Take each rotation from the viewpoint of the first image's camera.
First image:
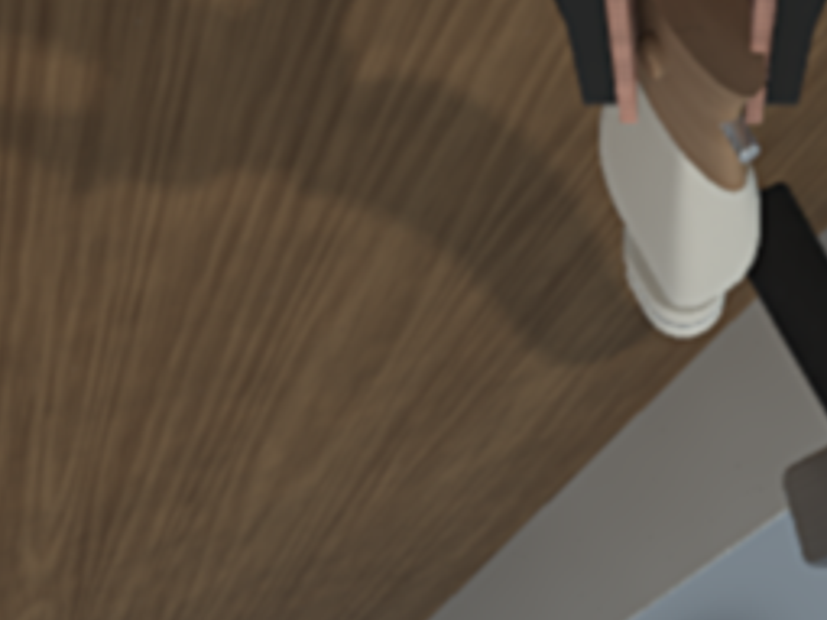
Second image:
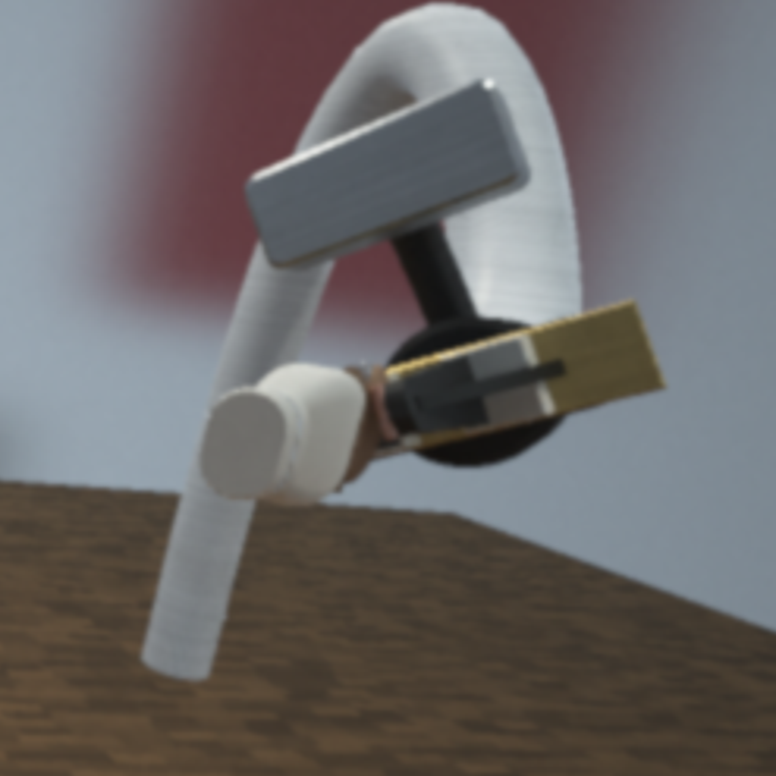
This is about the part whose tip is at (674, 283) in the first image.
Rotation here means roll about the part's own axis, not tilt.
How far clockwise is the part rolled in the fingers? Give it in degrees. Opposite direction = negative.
-29.5
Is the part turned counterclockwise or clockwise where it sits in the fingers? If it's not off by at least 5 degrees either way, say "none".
Counterclockwise
